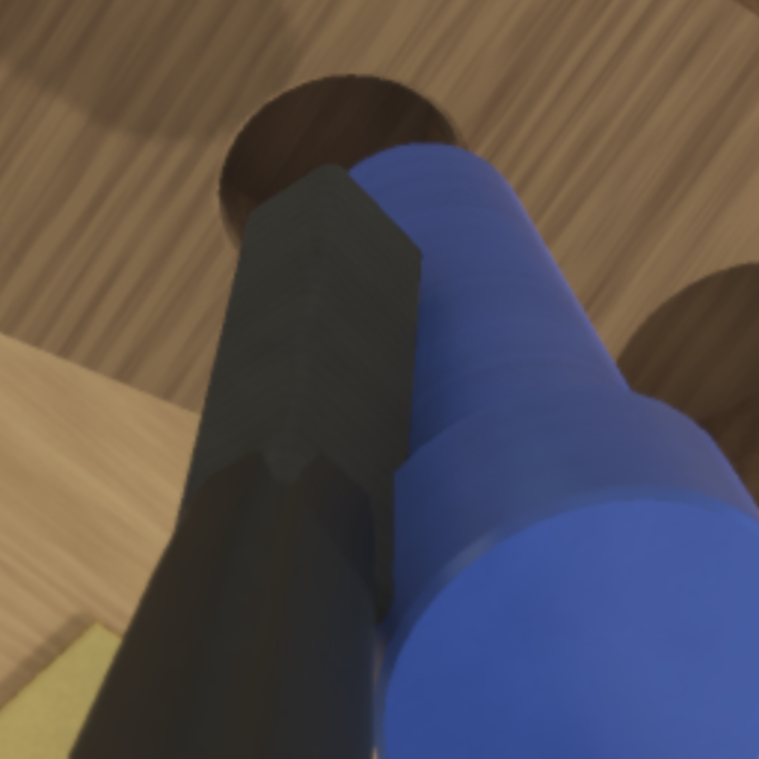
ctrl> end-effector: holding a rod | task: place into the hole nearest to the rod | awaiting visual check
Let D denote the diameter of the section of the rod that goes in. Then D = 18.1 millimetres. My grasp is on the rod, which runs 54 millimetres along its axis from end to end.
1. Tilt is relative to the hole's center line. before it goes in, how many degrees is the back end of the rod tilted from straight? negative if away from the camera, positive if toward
+3°
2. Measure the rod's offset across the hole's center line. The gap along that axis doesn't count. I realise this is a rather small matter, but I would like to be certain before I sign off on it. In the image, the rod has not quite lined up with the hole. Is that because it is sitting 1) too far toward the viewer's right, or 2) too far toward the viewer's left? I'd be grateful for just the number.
1
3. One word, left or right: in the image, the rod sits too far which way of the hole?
right
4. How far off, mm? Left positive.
-4.1 mm
